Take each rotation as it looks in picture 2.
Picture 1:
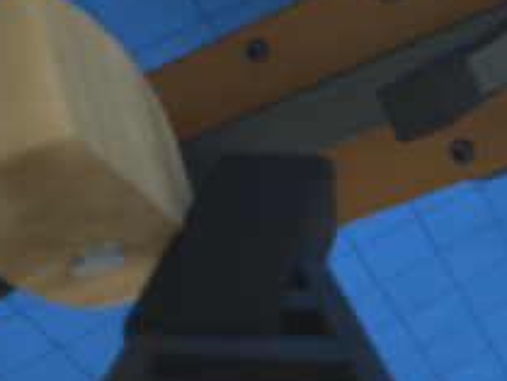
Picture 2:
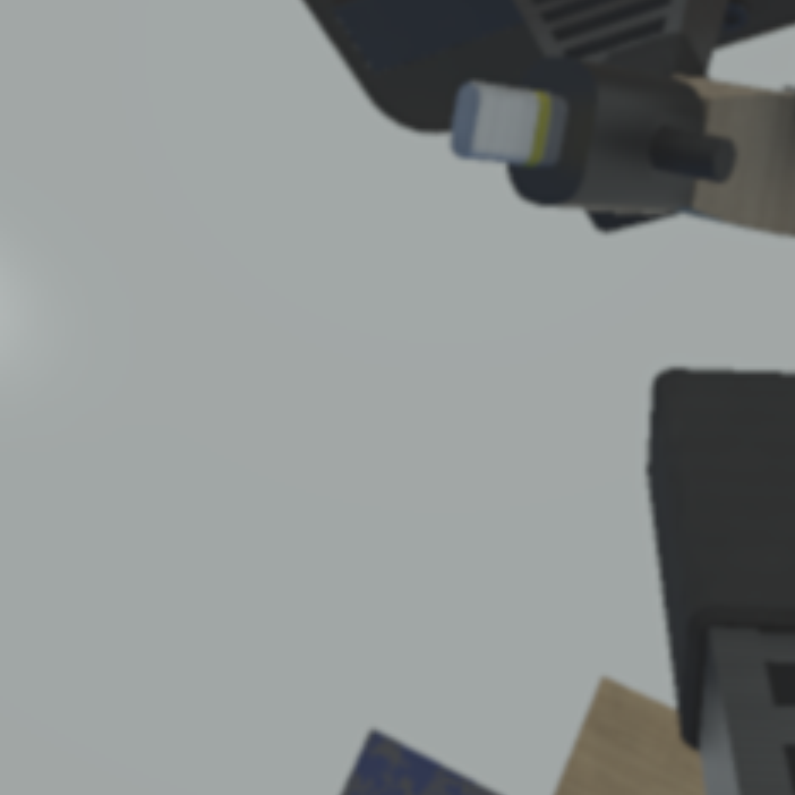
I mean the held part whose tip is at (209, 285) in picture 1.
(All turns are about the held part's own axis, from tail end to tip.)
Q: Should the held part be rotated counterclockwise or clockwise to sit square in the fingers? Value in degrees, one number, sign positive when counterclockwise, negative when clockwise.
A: +25

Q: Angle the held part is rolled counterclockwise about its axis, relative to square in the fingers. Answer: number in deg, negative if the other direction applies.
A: -25

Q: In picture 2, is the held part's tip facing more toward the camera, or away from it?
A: Toward
